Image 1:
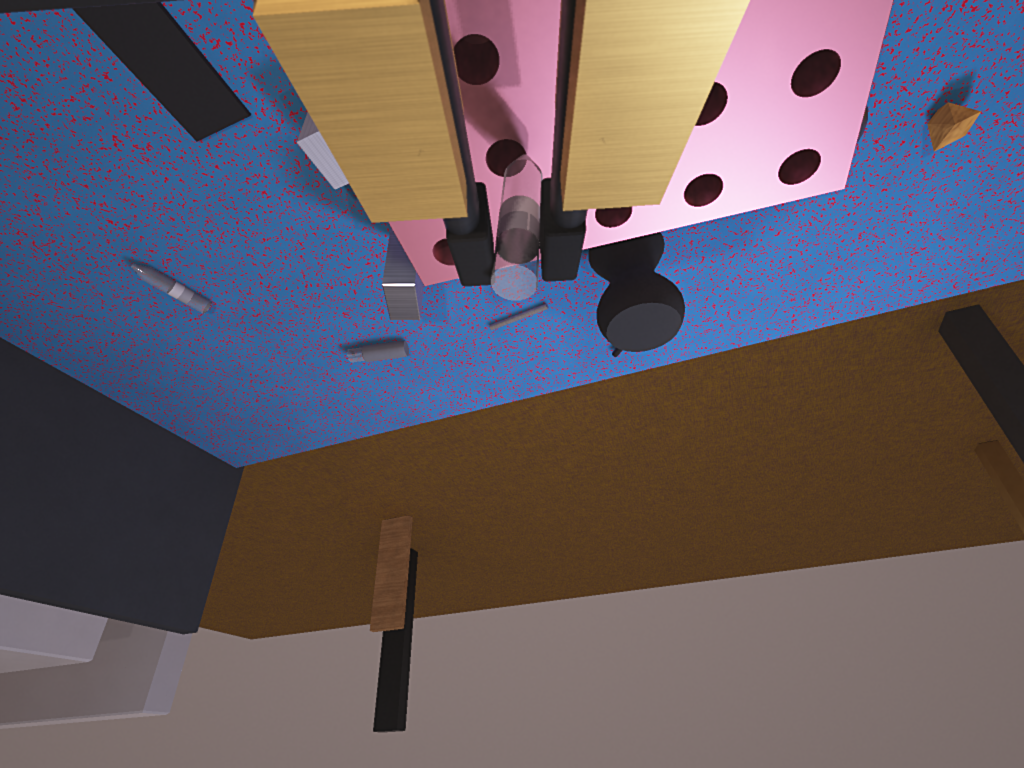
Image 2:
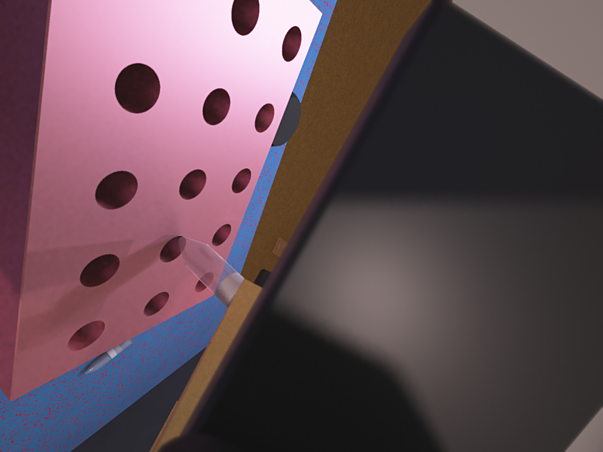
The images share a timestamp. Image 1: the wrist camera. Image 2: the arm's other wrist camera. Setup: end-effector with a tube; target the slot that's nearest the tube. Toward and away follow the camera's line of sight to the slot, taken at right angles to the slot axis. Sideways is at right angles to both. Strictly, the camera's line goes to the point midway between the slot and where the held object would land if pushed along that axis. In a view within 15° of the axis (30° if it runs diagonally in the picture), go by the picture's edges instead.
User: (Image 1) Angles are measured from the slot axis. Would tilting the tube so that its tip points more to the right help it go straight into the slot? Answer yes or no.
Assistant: no
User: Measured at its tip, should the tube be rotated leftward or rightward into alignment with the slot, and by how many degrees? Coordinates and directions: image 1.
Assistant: Leftward, 5°
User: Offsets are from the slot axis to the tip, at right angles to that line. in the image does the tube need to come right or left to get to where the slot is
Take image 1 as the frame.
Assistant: left
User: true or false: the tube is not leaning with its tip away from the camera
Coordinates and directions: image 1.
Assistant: false
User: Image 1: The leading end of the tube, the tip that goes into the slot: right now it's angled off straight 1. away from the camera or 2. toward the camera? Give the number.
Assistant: 1
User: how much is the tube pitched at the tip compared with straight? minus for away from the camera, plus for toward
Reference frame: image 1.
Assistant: -2°
